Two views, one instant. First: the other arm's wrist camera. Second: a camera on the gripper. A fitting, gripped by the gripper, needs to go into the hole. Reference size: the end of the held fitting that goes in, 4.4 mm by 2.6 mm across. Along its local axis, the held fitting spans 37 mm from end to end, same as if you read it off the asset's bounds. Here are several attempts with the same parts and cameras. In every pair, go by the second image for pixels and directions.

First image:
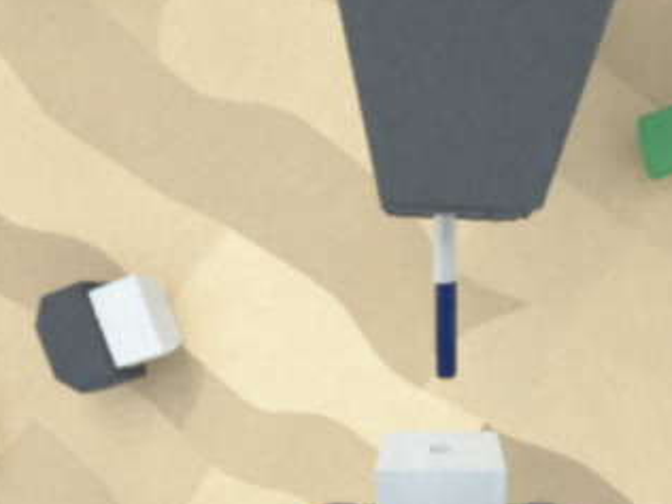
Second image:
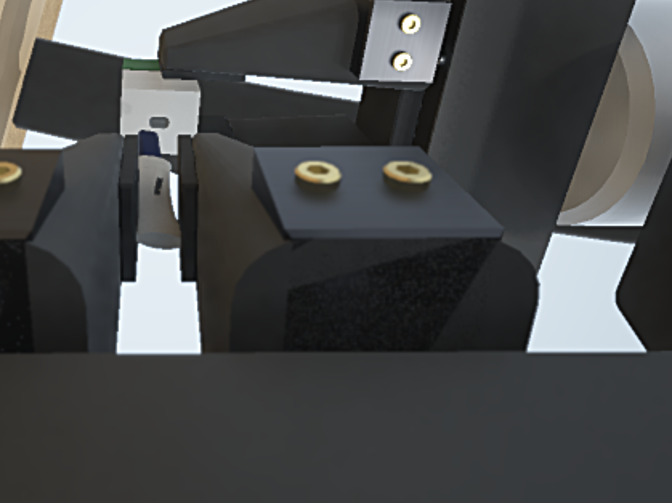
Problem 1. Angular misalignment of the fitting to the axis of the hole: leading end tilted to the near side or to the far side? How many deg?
1° to the near side

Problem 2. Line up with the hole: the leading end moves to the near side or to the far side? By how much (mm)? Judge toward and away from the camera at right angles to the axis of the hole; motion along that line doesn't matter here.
1.1 mm to the far side

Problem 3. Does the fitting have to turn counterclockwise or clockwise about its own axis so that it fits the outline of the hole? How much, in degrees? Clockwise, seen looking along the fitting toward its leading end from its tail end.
8° counterclockwise

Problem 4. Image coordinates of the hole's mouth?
(159, 122)

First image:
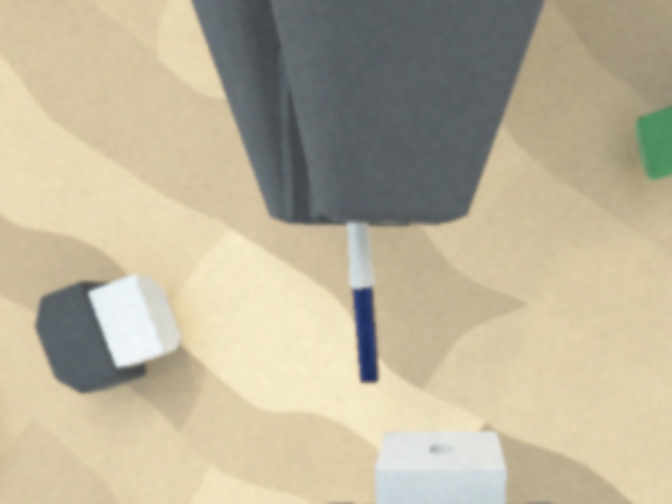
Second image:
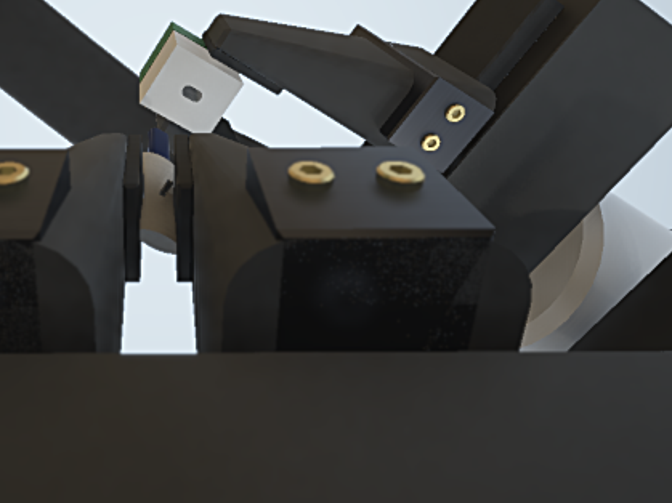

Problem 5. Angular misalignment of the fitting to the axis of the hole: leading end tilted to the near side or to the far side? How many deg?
2° to the near side

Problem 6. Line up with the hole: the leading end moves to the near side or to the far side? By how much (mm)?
4.9 mm to the near side

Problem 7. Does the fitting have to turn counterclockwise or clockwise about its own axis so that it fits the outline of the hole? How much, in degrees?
1° clockwise

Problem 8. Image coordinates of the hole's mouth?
(191, 93)

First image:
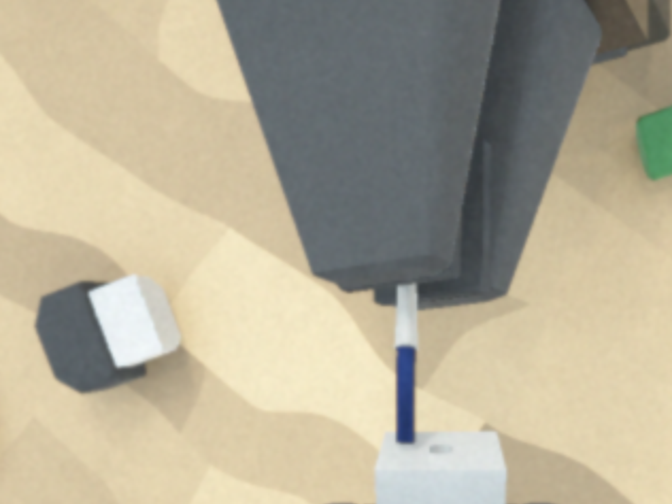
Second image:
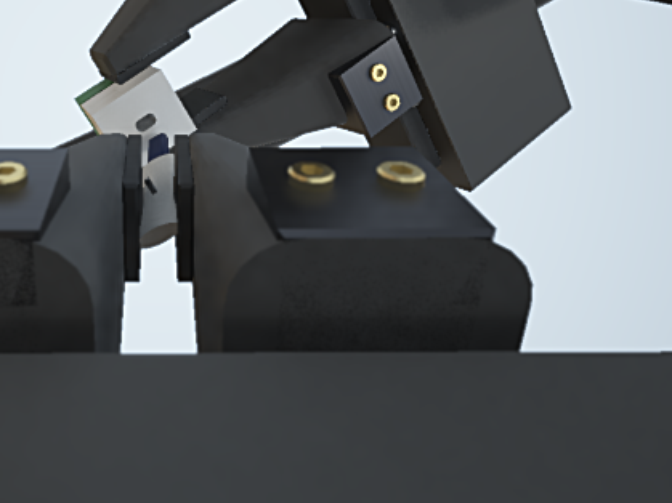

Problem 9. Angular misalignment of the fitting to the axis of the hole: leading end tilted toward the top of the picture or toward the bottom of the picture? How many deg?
9° up

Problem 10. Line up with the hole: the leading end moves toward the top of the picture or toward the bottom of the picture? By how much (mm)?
3.8 mm up

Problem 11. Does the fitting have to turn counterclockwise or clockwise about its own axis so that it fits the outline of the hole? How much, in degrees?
1° clockwise

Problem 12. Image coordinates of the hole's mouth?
(145, 122)
